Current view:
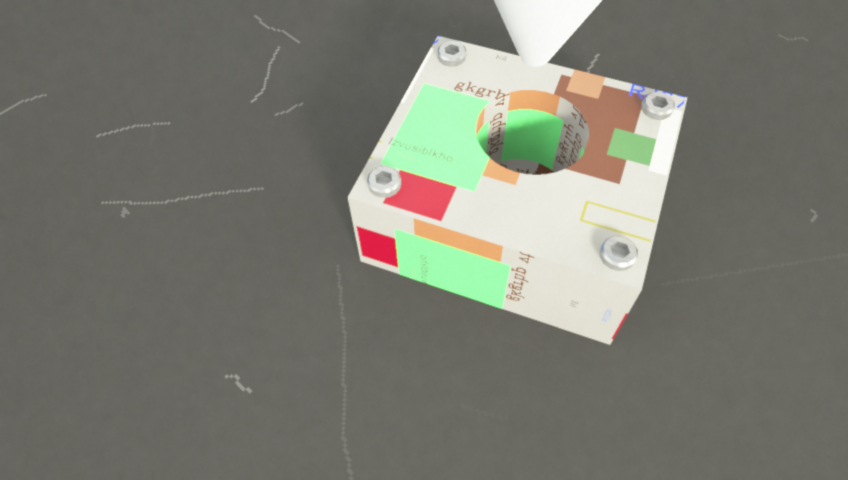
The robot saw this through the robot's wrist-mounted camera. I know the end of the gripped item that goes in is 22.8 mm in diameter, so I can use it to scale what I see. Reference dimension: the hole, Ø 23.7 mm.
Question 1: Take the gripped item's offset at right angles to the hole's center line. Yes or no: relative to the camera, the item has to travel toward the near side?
Yes
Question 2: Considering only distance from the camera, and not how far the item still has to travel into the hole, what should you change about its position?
Move it closer to the camera
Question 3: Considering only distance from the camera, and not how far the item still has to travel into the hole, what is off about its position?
It is too far from the camera
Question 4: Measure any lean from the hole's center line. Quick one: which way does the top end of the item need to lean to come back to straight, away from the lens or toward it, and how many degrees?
Away from the lens, 3°
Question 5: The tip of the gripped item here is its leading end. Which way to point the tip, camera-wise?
Toward the camera.
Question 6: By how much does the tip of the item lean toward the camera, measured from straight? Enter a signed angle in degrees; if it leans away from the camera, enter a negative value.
-3°
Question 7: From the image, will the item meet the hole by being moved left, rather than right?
No
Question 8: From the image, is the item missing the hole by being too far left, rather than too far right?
Yes
